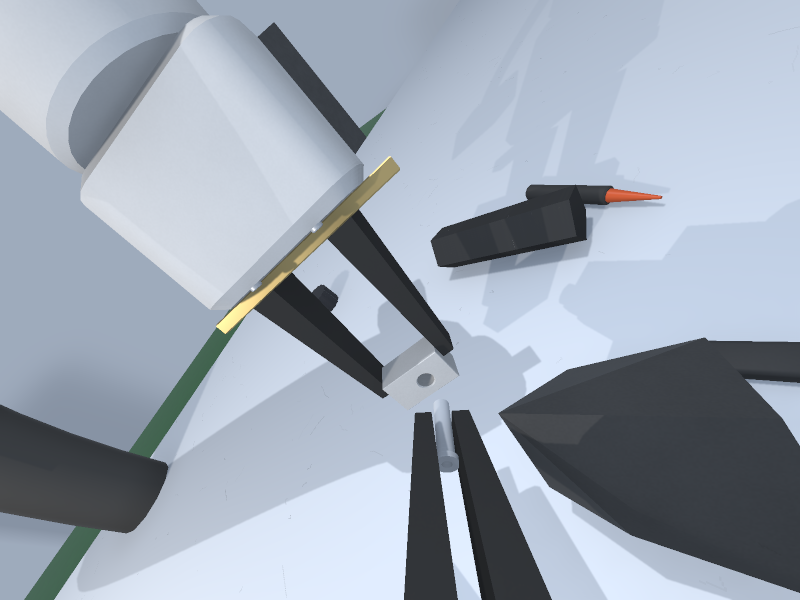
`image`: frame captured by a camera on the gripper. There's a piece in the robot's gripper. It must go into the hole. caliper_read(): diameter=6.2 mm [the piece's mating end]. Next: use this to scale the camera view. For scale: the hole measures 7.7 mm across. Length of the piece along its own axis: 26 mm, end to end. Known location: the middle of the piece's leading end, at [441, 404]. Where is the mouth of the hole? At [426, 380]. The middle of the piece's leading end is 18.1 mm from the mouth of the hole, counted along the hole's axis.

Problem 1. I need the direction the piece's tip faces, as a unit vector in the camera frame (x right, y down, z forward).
[0.05, -0.47, 0.88]
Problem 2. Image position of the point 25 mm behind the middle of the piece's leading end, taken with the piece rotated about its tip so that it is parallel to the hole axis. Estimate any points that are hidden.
[454, 460]
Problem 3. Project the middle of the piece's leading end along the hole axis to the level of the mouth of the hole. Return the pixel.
[434, 375]
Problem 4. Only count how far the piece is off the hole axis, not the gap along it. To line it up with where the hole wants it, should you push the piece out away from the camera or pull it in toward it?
Push out
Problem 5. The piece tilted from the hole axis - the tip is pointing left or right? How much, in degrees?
right, 6 degrees
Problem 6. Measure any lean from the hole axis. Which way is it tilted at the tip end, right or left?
right
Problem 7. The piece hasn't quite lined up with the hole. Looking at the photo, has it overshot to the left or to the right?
It has overshot to the right.
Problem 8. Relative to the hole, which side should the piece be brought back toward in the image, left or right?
Left
